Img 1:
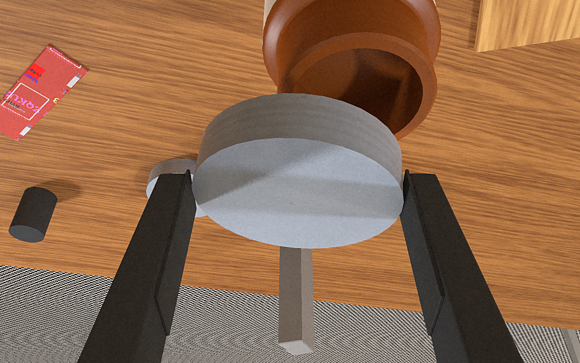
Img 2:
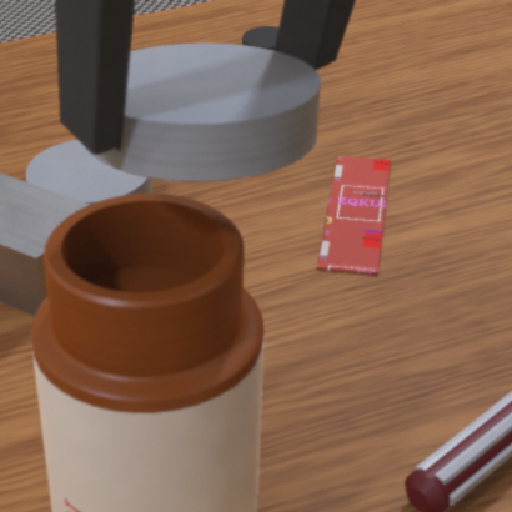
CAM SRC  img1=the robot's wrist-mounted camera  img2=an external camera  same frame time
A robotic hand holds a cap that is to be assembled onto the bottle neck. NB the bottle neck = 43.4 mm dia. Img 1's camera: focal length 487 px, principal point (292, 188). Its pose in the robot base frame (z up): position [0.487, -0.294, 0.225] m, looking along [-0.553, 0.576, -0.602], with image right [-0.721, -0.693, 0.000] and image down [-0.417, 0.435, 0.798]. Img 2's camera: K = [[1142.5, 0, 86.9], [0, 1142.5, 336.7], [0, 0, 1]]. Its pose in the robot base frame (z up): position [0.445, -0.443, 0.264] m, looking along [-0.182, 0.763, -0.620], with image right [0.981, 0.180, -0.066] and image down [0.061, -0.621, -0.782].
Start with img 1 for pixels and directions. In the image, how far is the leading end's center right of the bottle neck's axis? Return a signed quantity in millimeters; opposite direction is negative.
-15.4
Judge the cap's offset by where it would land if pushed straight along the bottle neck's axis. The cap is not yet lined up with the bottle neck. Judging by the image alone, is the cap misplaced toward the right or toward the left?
Toward the left
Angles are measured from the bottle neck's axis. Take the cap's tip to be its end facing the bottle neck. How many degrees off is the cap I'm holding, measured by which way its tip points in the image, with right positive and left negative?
5°
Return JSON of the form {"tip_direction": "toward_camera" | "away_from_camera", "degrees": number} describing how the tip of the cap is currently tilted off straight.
{"tip_direction": "toward_camera", "degrees": 4}
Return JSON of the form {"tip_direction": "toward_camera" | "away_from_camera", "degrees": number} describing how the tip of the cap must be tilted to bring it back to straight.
{"tip_direction": "away_from_camera", "degrees": 4}
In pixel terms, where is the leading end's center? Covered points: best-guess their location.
(300, 161)
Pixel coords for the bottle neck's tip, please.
(356, 102)
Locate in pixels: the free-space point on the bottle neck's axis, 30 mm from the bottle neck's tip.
(366, 190)
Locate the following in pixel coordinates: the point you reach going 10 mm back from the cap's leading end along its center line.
(297, 196)
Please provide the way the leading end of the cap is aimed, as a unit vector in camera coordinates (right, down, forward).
[0.09, -0.84, 0.53]
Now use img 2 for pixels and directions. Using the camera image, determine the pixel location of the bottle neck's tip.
(143, 243)
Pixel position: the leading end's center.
(198, 134)
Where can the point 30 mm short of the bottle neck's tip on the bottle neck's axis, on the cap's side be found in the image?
(137, 119)
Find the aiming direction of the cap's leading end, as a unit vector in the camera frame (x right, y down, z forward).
[0.04, 0.85, 0.52]
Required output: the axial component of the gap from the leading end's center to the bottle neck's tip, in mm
20.9
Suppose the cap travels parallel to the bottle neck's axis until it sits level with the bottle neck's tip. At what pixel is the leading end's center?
(199, 218)
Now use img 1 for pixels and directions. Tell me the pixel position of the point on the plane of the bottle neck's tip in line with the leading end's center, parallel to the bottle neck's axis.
(299, 103)
